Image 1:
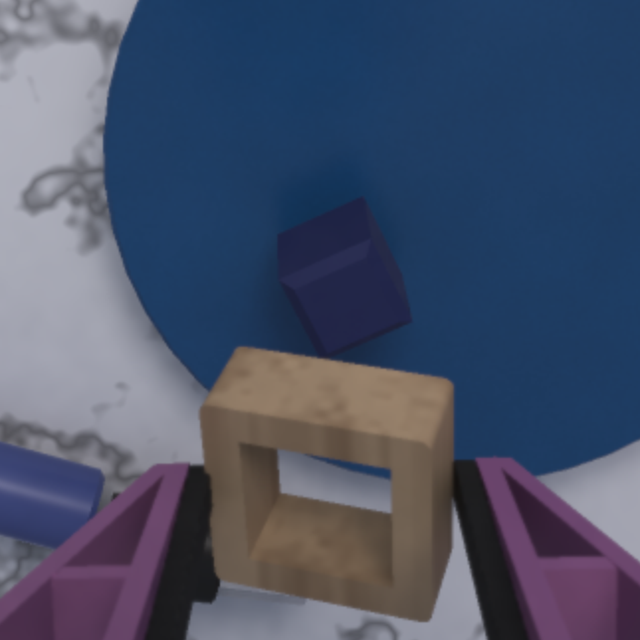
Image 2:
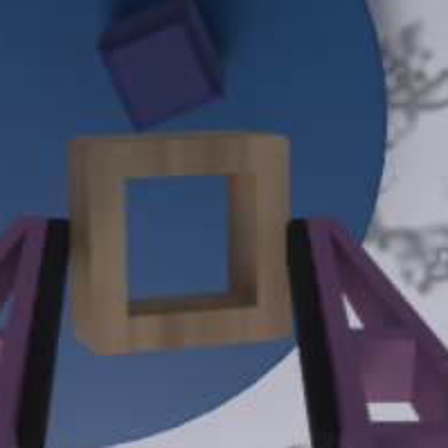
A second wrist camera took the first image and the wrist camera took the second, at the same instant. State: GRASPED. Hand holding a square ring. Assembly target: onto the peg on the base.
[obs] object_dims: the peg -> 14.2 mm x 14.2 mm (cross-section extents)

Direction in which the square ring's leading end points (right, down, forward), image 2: [-0.31, -0.09, 0.95]
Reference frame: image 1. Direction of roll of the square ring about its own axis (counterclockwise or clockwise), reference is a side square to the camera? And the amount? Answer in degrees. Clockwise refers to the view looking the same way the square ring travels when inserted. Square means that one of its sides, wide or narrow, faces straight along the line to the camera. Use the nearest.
20° counterclockwise
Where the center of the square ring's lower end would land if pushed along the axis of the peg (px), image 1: [325, 251]
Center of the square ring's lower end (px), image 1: [345, 449]
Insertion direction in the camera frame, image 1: [-0.05, -0.32, 0.95]
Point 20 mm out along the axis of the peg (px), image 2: [153, 102]
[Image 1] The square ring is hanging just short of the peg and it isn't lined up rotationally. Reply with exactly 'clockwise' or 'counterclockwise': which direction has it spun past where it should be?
clockwise
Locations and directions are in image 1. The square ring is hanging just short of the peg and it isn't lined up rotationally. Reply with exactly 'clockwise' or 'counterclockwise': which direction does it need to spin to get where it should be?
counterclockwise
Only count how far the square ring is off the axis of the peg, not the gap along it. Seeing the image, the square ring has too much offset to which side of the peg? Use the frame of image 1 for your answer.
The left
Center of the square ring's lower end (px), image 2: [165, 231]
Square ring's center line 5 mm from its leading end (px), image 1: [331, 482]
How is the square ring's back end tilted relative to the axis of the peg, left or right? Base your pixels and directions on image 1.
Left
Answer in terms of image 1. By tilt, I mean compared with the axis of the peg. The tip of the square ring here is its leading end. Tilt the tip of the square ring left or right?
Left
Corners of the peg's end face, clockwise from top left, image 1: [293, 289], [366, 257], [398, 322], [327, 353]
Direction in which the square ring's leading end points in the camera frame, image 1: [0.29, -0.45, 0.85]
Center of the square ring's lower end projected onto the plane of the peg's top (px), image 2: [179, 129]
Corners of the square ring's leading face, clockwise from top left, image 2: [66, 136], [257, 128], [259, 321], [71, 337]
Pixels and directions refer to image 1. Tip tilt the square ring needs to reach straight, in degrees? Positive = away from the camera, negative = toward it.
+7°
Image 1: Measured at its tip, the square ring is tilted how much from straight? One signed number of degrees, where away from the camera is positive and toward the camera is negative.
-7°
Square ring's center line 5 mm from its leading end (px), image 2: [179, 237]
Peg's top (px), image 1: [346, 305]
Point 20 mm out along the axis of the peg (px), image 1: [355, 376]
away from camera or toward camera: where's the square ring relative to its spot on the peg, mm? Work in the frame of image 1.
toward camera, 8.5 mm
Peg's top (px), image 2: [160, 73]
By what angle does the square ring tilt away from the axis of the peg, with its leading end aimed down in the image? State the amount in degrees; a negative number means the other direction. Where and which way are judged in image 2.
+9
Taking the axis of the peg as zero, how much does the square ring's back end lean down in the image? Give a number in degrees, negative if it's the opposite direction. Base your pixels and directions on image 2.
-9
